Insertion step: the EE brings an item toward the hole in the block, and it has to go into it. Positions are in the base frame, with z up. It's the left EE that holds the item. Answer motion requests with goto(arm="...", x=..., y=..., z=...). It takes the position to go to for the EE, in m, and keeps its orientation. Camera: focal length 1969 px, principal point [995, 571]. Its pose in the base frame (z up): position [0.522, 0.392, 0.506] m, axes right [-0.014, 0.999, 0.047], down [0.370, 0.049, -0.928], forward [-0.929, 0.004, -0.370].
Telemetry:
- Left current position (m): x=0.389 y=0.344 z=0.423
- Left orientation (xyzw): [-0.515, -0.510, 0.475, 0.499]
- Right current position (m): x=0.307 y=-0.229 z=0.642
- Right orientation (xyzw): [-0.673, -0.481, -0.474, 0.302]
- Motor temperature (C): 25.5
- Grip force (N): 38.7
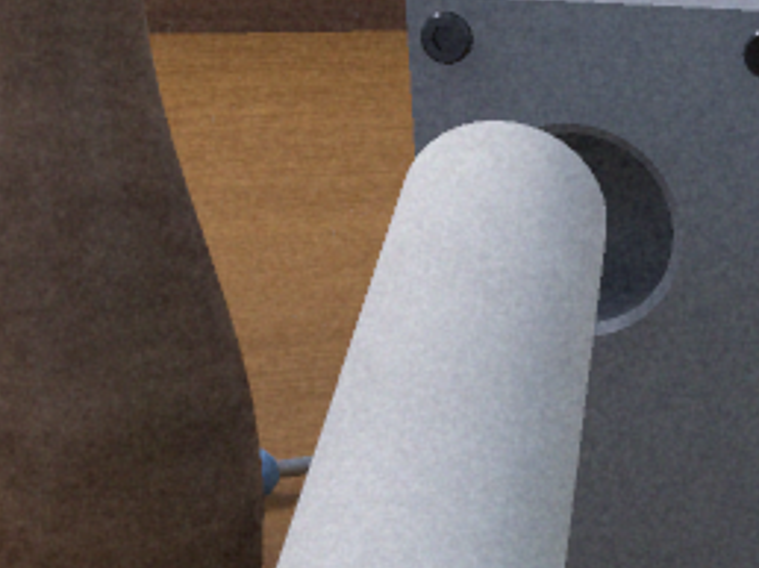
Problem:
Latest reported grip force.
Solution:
38.7 N
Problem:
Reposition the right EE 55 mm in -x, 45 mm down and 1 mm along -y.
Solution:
goto(arm="right", x=0.252, y=-0.230, z=0.597)
